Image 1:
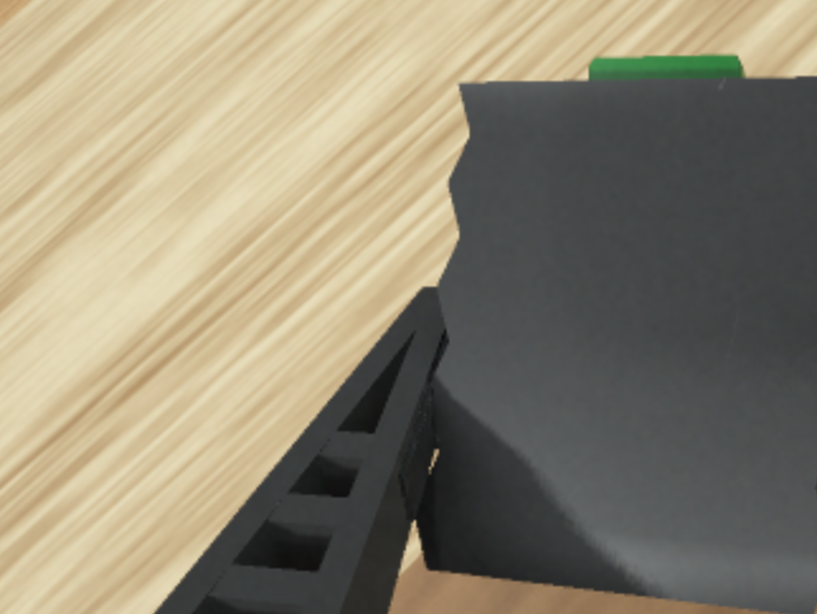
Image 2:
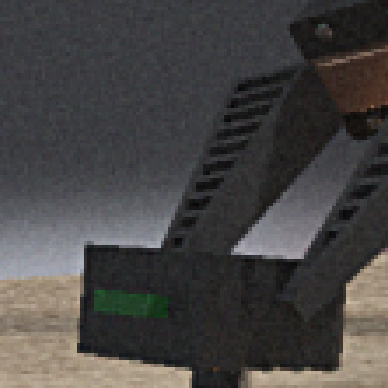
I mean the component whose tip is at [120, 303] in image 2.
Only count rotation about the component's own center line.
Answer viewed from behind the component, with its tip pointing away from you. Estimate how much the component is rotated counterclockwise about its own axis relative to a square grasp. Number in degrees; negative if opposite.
10

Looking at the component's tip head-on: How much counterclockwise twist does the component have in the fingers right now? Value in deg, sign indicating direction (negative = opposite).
-10

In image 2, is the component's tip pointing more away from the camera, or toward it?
toward

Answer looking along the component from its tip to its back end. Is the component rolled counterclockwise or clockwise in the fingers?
clockwise
